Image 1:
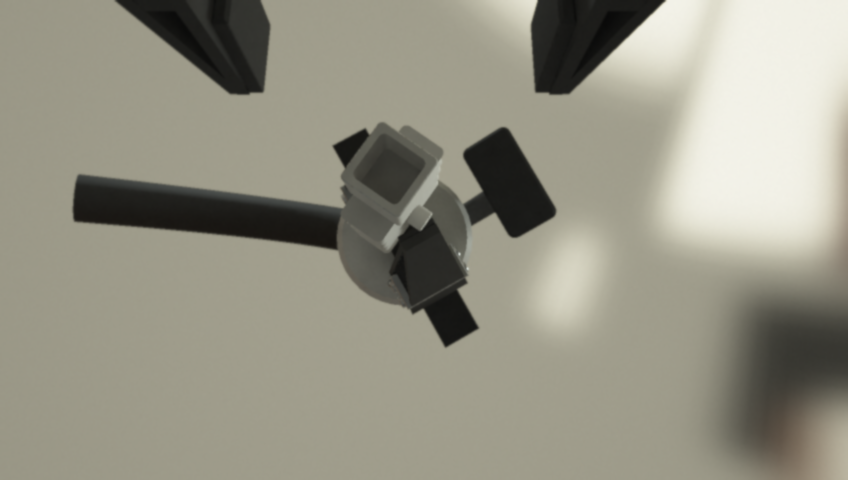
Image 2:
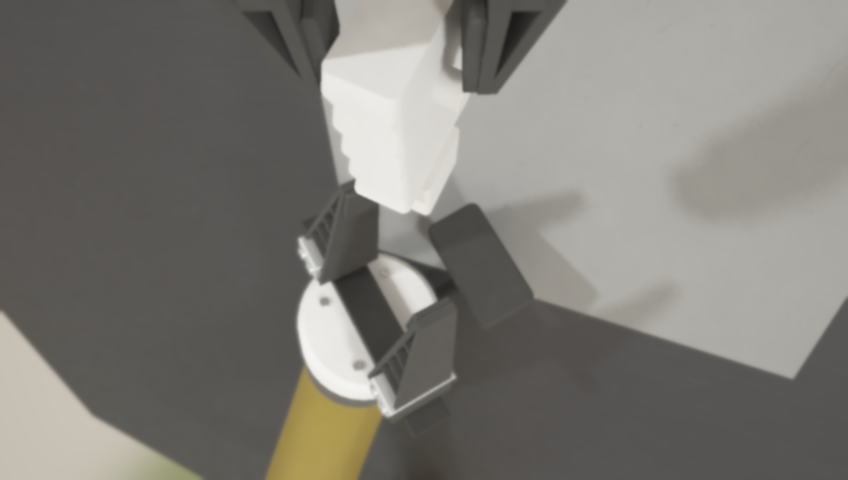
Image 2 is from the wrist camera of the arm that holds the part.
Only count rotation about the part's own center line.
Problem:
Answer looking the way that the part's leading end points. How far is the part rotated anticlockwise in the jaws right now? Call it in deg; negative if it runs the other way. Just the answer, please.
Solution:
-26
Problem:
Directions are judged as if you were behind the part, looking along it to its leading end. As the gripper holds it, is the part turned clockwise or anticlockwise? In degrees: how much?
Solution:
26° clockwise
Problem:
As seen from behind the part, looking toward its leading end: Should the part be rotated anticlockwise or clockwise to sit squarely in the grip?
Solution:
anticlockwise
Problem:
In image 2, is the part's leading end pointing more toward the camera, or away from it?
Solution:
away
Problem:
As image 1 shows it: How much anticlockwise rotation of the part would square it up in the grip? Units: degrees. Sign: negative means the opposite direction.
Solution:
-26
